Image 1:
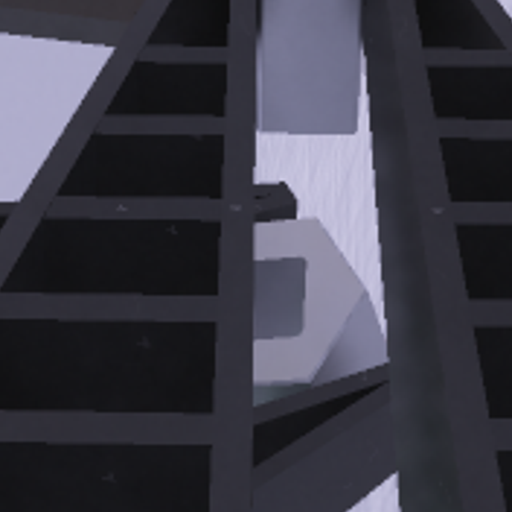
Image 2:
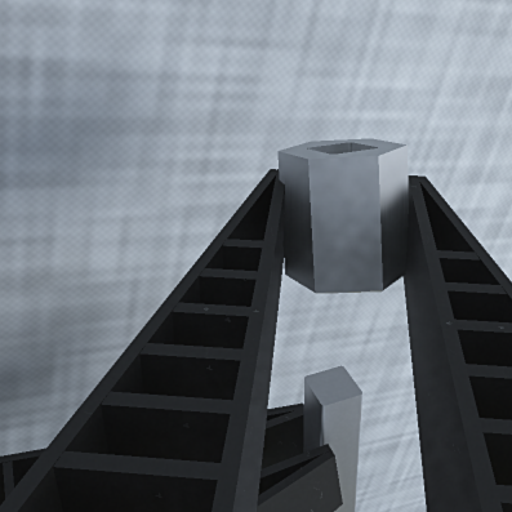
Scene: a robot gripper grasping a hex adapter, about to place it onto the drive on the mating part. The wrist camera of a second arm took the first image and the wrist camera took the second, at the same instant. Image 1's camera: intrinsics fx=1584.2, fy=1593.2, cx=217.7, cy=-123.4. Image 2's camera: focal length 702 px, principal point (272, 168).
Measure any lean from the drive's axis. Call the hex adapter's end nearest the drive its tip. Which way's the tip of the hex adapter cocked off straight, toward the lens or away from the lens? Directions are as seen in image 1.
Toward
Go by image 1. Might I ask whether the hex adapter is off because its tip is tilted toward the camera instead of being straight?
Yes
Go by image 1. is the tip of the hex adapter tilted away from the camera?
no
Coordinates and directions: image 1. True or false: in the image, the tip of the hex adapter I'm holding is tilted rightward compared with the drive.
False
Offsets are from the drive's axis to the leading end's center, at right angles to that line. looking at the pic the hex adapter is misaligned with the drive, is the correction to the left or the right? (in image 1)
to the right
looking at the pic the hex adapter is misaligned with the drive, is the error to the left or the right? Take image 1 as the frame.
to the left
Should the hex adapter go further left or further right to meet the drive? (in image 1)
right
